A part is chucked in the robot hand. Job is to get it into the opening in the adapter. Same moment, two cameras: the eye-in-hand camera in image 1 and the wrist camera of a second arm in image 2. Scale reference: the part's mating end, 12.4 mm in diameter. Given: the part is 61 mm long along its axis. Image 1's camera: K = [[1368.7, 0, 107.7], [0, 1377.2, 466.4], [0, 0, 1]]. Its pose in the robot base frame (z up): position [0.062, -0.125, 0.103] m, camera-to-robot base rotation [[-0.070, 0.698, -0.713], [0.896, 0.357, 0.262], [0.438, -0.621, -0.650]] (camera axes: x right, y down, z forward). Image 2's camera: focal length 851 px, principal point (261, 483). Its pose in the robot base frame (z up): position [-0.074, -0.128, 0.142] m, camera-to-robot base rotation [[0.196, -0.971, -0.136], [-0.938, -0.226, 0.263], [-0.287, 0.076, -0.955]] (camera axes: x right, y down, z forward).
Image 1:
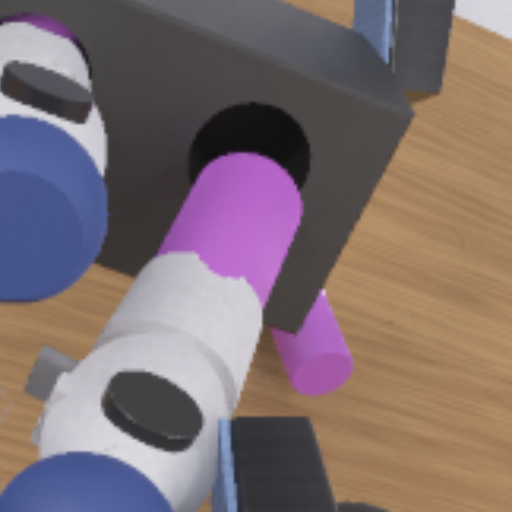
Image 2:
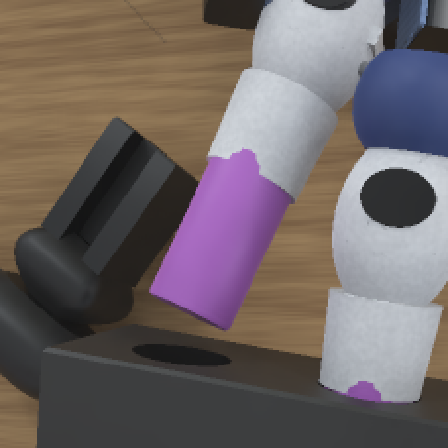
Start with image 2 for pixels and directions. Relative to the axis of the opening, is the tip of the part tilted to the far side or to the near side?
Near side
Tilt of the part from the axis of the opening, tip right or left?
Left
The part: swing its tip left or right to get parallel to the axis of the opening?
Right
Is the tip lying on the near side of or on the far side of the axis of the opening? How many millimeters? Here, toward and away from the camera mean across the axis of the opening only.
Far side, 2.1 mm
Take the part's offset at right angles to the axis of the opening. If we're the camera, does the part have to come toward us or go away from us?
toward us
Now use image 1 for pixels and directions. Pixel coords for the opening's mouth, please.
(249, 162)
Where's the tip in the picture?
(248, 200)
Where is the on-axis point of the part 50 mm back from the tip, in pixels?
(103, 504)
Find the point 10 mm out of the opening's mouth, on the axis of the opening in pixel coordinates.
(258, 198)
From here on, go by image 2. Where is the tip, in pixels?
(188, 312)
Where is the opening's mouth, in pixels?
(181, 354)
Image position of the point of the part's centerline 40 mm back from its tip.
(314, 46)
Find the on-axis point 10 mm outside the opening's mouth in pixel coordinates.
(189, 282)
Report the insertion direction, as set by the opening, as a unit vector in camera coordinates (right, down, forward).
[-0.14, 0.94, 0.32]
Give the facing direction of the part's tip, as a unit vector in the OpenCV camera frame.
[-0.44, 0.89, 0.09]
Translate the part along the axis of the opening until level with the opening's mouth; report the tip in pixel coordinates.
(184, 352)
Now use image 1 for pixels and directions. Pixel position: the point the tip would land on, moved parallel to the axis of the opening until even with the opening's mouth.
(243, 179)
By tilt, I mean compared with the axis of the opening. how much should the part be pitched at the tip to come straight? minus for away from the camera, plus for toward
-4°
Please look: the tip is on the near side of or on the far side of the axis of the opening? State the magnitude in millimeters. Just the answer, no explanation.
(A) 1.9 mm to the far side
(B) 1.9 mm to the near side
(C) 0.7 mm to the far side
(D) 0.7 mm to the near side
A
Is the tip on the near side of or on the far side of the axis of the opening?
Far side
